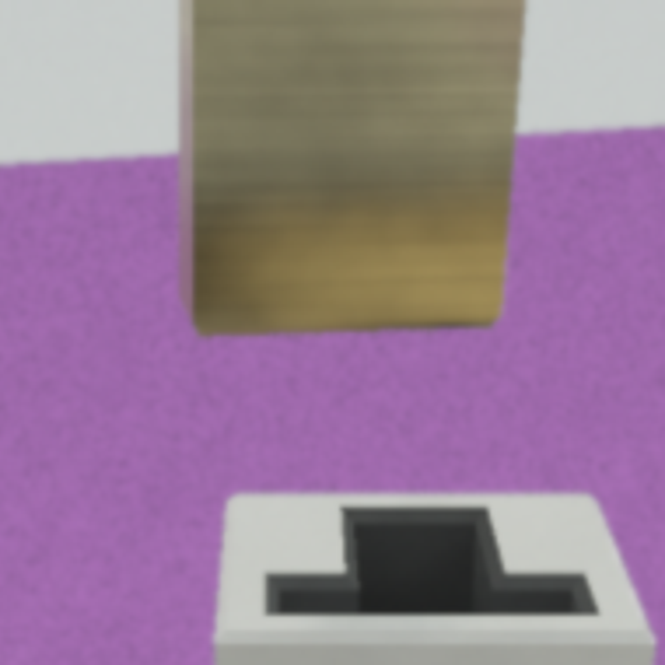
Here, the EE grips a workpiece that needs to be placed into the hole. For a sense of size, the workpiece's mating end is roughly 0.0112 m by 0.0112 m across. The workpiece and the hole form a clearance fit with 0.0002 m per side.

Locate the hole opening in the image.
(422, 556)
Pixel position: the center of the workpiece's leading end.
(317, 291)
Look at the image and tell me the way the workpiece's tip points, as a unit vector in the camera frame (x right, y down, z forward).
[-0.02, 0.86, 0.51]
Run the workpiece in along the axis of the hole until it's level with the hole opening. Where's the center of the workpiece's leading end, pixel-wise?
(315, 557)
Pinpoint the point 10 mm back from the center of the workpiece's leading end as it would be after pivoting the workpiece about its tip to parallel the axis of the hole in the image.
(319, 5)
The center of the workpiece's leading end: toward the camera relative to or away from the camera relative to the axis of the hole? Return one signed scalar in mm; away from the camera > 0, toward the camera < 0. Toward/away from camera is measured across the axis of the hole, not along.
0
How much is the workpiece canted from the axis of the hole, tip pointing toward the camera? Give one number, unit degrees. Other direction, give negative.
-2
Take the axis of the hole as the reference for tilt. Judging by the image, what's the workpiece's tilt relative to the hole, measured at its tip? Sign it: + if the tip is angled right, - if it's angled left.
-2°
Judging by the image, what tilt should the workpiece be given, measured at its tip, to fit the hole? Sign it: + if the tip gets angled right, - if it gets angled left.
2°
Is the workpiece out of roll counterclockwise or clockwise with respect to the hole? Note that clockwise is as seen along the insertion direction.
Counterclockwise
